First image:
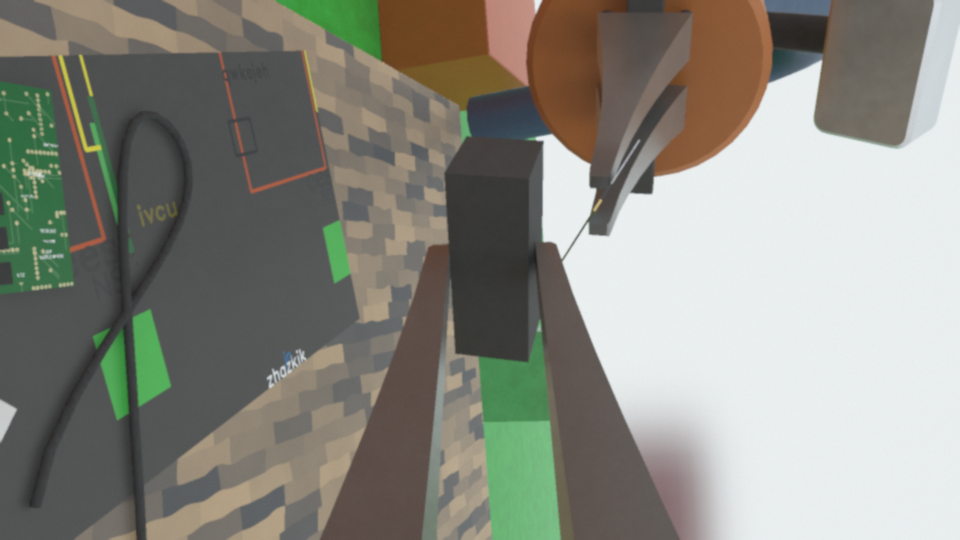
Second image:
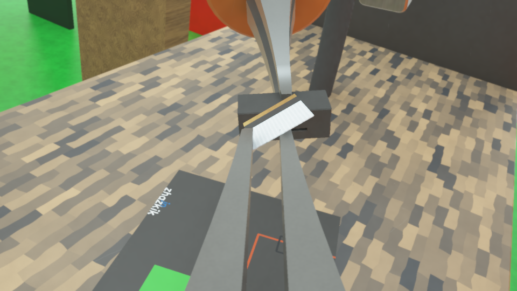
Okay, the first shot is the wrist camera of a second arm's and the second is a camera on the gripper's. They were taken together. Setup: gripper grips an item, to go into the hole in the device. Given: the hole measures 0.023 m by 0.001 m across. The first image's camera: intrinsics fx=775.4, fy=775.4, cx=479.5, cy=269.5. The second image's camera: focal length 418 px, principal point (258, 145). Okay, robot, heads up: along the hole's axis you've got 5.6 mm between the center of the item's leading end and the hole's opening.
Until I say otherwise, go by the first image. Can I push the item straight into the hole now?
Not yet. Tilt the item's rear end 12 deg to the left and 10 deg further from the camera, pivoting on its leading end. Turn it 25 deg clockwise, as seen from its rear end. Move the item 14 mm to the left. Then guide it straight in.
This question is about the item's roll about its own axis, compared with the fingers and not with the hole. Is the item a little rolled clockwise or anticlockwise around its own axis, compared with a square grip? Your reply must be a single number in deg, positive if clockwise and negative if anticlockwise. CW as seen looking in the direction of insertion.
-29
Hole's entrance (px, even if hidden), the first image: (495, 240)
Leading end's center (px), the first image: (569, 248)
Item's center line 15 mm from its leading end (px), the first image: (595, 208)
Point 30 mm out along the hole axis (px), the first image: (522, 173)
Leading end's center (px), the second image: (268, 109)
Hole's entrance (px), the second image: (278, 130)
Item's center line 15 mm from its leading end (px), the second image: (275, 120)
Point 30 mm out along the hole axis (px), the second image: (284, 177)
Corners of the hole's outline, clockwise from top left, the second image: (250, 131), (306, 128), (306, 130), (250, 133)
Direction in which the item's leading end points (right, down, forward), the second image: [-0.13, -0.35, 0.93]
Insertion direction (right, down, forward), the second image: [-0.03, -0.57, 0.82]
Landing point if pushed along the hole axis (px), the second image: (268, 101)
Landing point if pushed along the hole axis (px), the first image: (566, 263)
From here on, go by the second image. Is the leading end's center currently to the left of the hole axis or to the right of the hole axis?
Left
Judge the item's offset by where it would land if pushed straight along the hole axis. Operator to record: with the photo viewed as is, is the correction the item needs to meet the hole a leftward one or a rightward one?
Rightward
